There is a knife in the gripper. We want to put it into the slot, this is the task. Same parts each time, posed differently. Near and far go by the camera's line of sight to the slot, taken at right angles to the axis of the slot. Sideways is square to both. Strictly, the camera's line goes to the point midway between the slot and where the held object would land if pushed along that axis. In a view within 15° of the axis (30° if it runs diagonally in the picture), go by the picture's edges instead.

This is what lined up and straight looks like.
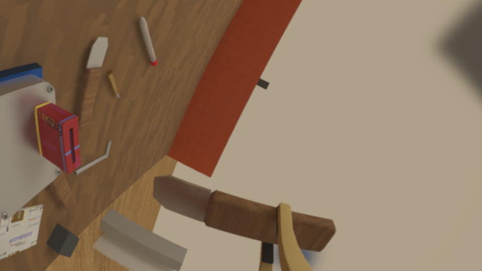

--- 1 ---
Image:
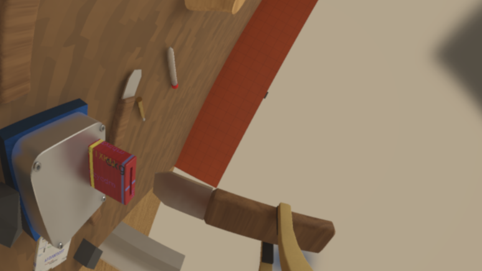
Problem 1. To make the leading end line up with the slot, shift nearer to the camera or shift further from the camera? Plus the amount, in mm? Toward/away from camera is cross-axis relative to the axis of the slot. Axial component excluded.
34 mm further

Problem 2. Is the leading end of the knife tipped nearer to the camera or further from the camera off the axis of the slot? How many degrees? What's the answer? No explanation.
1 deg nearer

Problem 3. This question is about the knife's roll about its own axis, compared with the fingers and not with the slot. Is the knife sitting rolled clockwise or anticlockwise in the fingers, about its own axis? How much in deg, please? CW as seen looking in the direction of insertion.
0 deg

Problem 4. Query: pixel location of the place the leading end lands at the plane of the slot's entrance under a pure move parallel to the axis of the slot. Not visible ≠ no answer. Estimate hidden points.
[113, 163]
